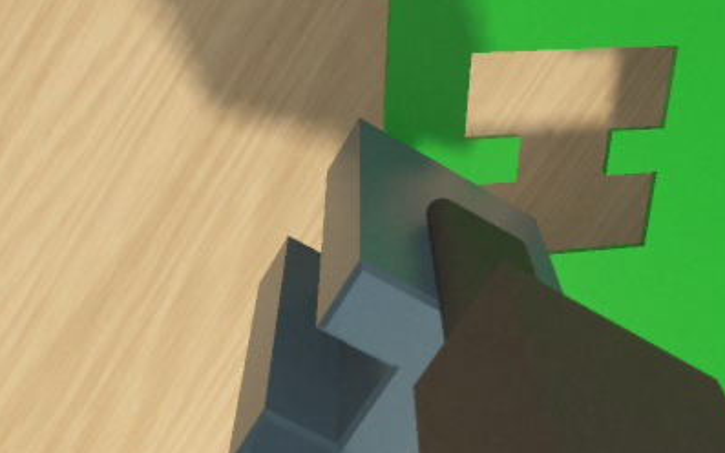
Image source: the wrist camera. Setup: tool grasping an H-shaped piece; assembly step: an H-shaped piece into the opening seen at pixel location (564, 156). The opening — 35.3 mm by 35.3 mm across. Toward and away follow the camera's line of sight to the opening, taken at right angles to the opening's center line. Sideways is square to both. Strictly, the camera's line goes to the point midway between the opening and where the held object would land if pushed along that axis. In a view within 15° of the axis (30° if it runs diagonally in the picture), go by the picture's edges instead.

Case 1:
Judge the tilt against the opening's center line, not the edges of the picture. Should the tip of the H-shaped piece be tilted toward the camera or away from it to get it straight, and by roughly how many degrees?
Toward the camera, 11°
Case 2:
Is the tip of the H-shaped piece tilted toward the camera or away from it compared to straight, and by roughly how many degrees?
Away from the camera, 11°
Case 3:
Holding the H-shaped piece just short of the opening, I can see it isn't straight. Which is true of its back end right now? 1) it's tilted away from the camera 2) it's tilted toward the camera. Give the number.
2
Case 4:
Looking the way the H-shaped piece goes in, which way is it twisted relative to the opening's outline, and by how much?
Clockwise, 29°
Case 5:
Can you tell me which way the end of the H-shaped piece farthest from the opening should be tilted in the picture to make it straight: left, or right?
Right
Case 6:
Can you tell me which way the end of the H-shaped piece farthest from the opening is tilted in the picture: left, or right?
Left
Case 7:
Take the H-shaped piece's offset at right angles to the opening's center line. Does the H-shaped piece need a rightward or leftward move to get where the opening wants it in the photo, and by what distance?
Rightward, 29.3 mm
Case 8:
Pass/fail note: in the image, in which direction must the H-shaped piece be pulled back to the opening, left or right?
Right
